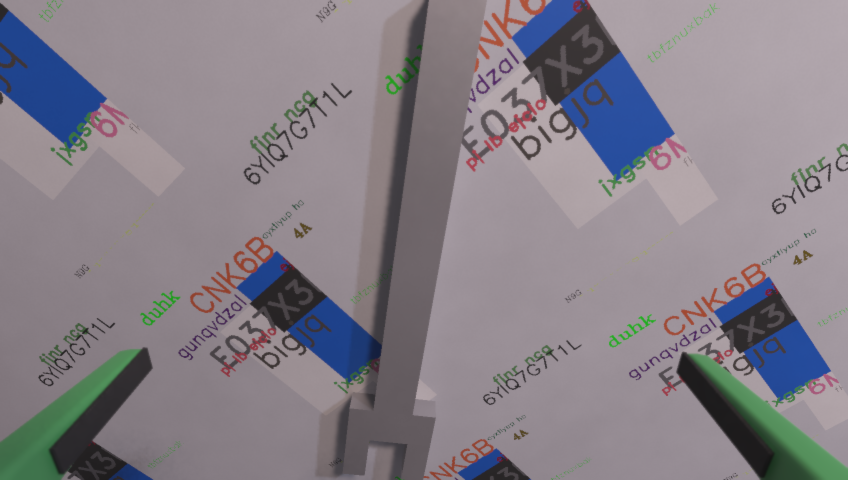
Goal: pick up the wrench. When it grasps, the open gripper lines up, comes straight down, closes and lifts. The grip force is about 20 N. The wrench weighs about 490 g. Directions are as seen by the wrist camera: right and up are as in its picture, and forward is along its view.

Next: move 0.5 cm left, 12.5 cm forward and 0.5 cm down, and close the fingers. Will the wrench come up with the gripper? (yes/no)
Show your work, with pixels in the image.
Open fingertips: [304, 297] and [517, 299]
Their height above the table: 0.5 cm
Way in: clear.
The fingers overlap it by 0.6 cm from their tips.
Width at the pads: 2.0 cm
Once gripped, the pads press on it about 5° from head-on.
Weight: about 490 g
Center of mass: [410, 300], 0.2 cm horizontally from the middle of where it's gripped
The pads can hold that.
Answer: yes
